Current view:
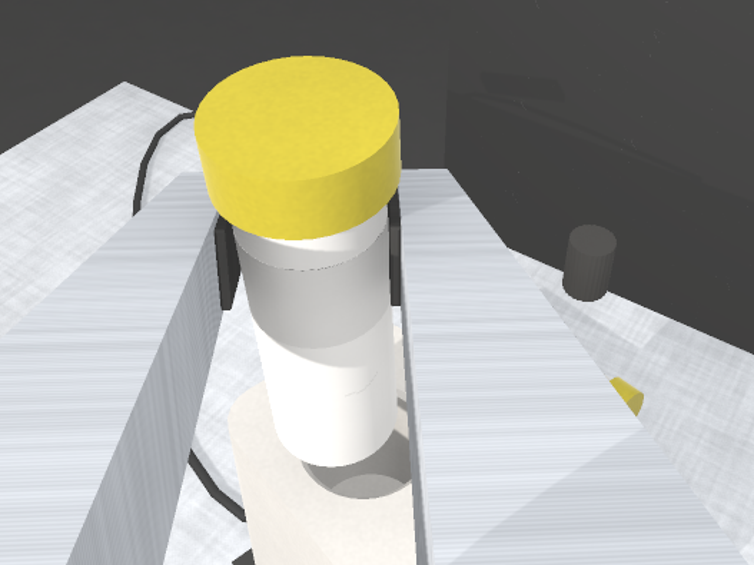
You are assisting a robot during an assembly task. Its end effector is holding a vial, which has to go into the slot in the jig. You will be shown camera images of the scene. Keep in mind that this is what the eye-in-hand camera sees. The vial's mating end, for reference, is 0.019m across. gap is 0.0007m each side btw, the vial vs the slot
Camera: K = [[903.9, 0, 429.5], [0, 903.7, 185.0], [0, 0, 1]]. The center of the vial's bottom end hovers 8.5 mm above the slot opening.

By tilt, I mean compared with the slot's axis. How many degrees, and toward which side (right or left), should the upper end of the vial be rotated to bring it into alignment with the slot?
1.9° to the right
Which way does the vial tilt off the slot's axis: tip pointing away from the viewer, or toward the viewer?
away
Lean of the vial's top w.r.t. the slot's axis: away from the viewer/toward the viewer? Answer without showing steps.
toward
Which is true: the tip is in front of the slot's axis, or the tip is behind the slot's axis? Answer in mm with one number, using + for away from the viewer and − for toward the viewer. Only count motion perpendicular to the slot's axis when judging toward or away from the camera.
-1.4
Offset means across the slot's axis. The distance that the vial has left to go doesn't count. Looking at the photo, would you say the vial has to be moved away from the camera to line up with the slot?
Yes
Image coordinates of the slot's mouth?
(366, 437)
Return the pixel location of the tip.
(336, 415)
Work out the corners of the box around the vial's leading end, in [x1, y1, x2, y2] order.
[281, 370, 391, 464]
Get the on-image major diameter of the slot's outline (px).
125
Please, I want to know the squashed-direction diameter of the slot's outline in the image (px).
105
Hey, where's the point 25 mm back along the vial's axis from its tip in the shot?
(323, 310)
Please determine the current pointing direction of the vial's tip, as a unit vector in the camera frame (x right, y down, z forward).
[0.01, 0.74, 0.67]
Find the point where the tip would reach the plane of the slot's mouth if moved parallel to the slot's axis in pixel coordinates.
(339, 447)
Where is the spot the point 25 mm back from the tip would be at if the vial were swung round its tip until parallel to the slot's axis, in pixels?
(328, 304)
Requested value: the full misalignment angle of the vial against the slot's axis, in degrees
3.2
